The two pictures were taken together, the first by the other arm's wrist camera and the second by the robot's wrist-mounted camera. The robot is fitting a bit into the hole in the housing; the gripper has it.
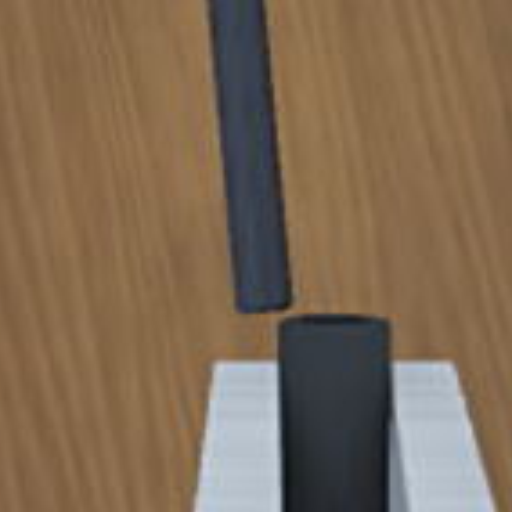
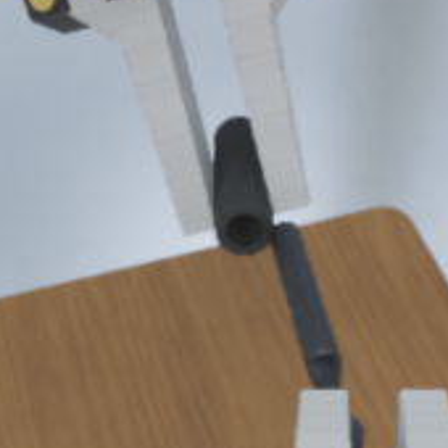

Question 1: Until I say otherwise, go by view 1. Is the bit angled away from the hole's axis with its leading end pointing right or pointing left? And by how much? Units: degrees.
right, 6°

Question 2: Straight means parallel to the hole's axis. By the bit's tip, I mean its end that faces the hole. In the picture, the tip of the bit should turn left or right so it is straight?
left

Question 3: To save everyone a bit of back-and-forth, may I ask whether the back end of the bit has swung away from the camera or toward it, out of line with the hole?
Away

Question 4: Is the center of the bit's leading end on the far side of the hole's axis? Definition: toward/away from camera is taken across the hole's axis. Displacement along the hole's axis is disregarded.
yes

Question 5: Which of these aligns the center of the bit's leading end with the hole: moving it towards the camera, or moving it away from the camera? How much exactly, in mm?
towards, 2 mm

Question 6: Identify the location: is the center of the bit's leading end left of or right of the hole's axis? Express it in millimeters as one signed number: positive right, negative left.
-7

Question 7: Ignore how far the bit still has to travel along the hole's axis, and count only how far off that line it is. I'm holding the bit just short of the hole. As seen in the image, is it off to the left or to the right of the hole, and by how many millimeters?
To the left, 7 mm
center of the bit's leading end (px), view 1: x=264, y=312
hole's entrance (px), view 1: x=334, y=319
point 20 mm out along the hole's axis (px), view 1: x=335, y=123
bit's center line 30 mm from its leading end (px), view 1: x=238, y=25
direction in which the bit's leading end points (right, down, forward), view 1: [0.09, 1.00, -0.02]
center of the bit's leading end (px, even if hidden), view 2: x=284, y=232
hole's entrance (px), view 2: x=244, y=231
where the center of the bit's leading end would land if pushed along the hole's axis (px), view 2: x=283, y=231
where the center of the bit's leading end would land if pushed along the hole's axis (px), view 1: x=264, y=317
